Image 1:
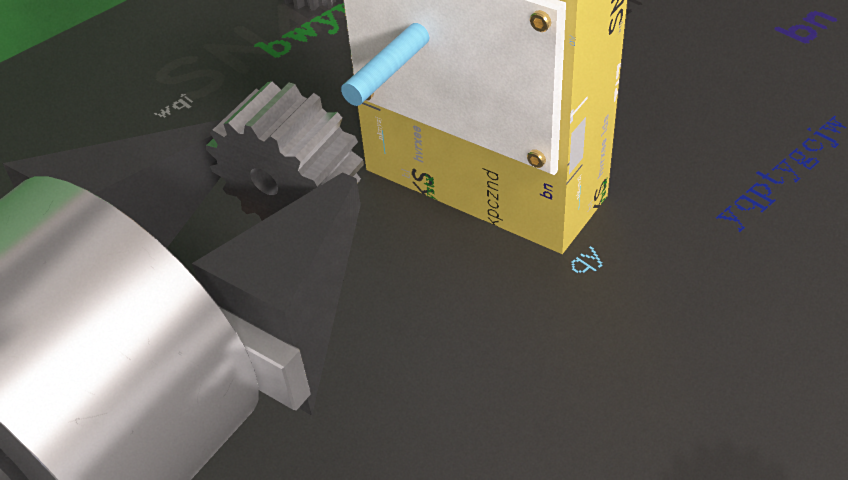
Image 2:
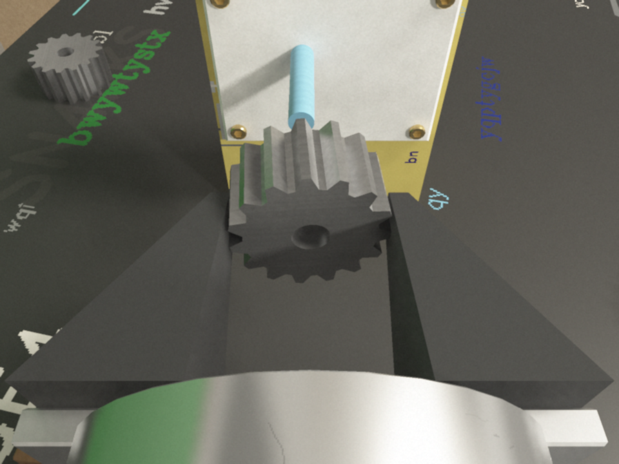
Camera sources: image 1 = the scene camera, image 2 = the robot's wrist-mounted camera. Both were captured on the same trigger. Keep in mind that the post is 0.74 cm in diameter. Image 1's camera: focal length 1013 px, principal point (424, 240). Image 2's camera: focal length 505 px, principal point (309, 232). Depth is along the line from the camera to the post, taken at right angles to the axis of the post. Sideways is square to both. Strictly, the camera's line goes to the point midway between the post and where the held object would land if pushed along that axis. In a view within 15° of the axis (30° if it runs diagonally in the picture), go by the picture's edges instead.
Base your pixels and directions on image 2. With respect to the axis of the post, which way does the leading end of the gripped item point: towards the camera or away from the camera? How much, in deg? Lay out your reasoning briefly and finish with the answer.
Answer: If it were straight, the gripped item would be seen about 45° from end-on
It's seen about 45° from end-on
Its rear end leans 45 - 45 = 0°
Answer: 0°
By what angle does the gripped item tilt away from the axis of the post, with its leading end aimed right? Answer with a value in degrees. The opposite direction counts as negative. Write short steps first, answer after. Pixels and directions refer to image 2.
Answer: Leading end at (305, 178)
10 mm back along its center line: (308, 208)
If it were straight, that would be at (305, 208)
The difference has a component of 3.2 px right
At about 4.27 px/mm, that's 3.2 / 4.27 = 0.7 mm
Its rear end leans asin(0.7 / 10) = 4° that way, so its leading end points left
Answer: -4
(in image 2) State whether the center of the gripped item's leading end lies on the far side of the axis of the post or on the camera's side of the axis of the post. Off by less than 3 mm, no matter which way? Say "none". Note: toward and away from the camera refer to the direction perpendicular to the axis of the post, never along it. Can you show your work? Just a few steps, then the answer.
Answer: Image 2: leading end at (305, 178), post at (301, 122)
Image 1: leading end at (305, 139), post at (351, 94)
Let g be the gap along the axis, d the offset away from image 2's camera, and s the offset to the right in image 2
s ≈ 1.3 mm
In image 2 it looks 13.3 mm out along the axis: 0.63 g + 0.78 d - 0.01 s = 13.3
In image 1 it looks 0.5 mm across the axis (down is positive): 0.64 d + 0.77 s = 0.5
Solving: g = 22.1 mm, d = -0.8 mm
Answer: none
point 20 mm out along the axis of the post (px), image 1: (307, 134)
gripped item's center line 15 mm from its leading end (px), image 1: (272, 173)
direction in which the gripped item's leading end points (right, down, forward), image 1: [0.50, -0.65, 0.58]
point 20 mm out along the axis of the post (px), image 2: (300, 173)
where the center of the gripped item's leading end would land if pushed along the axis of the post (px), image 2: (305, 120)
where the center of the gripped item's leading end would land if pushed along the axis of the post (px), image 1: (355, 94)
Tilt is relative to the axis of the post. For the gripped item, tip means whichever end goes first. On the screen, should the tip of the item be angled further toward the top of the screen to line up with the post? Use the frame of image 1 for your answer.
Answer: No
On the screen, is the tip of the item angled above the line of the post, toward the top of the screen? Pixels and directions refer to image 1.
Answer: Yes
